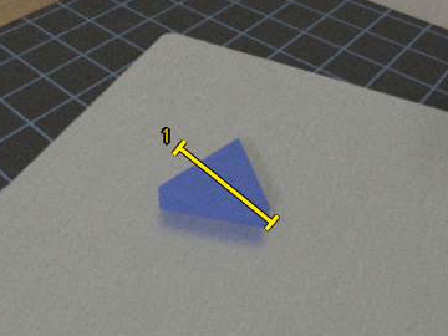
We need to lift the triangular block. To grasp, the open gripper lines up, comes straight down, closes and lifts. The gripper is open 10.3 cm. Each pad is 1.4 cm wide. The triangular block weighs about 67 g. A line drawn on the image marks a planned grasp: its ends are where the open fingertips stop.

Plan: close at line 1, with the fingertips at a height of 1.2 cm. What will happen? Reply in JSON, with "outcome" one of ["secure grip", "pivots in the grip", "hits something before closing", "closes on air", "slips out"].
{"outcome": "secure grip"}
